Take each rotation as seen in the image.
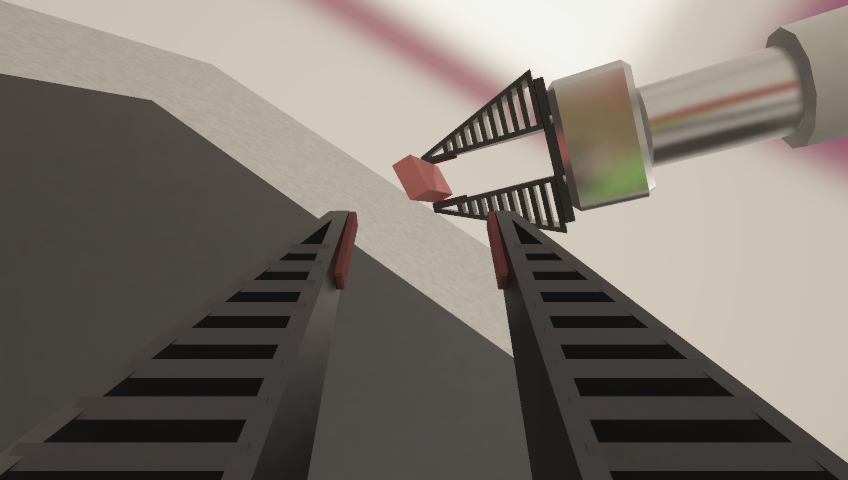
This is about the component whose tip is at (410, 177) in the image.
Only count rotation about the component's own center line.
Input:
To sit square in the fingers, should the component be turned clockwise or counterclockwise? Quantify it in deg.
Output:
clockwise, 15.6°
